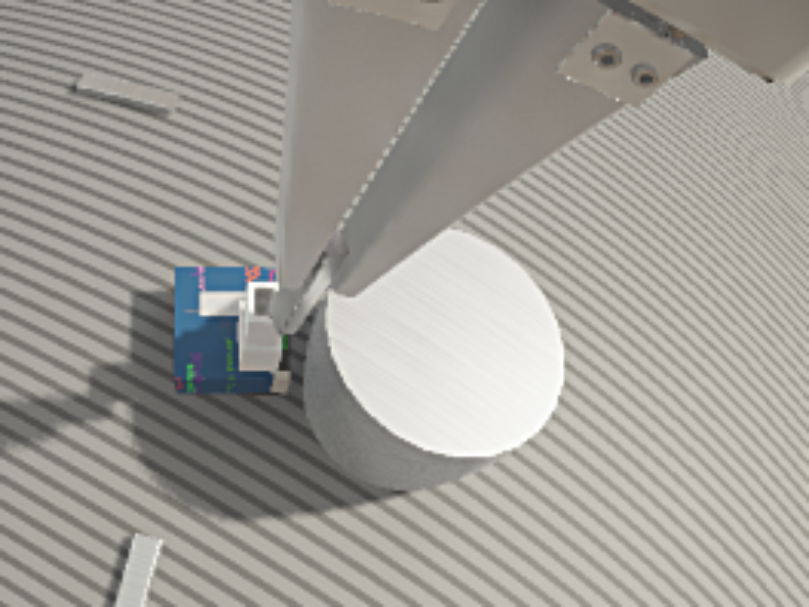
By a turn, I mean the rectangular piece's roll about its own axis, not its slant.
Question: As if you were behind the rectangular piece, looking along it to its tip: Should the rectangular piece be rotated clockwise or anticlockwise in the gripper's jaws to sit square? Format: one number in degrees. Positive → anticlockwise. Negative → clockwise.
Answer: -18

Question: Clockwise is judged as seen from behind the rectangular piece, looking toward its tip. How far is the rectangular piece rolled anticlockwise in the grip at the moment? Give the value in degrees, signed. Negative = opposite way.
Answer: +18

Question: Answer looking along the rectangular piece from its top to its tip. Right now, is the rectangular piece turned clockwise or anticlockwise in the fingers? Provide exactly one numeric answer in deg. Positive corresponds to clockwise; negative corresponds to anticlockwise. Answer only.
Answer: -18
